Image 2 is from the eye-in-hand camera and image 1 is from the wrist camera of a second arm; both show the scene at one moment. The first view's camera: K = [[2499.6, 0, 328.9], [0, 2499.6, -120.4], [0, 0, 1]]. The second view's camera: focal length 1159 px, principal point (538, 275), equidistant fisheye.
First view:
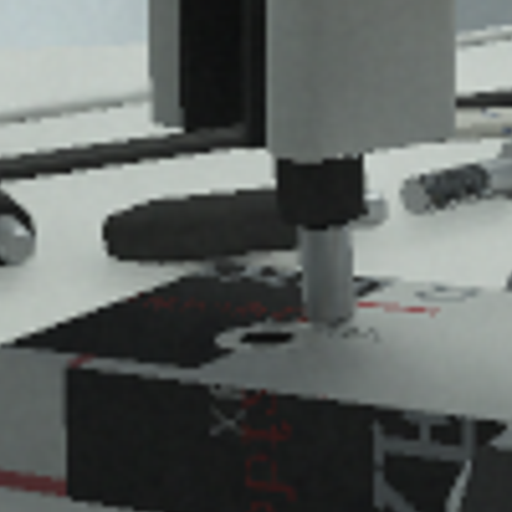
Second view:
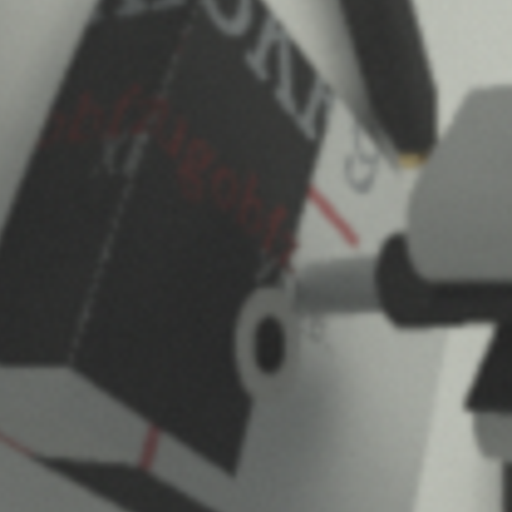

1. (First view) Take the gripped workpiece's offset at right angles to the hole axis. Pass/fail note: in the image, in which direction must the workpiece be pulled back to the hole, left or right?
Left
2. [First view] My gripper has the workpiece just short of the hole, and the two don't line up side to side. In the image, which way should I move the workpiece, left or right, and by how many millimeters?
Left, 6.6 mm
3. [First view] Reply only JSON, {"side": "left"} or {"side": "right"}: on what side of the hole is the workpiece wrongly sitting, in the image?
{"side": "right"}
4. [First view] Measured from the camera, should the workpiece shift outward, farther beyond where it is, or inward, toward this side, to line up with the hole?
Inward
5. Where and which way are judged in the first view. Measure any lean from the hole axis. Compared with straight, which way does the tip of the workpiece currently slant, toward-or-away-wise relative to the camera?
Toward the camera
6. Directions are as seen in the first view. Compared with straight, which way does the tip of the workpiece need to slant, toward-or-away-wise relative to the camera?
Away from the camera
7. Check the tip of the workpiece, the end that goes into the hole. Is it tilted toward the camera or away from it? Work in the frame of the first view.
Toward the camera
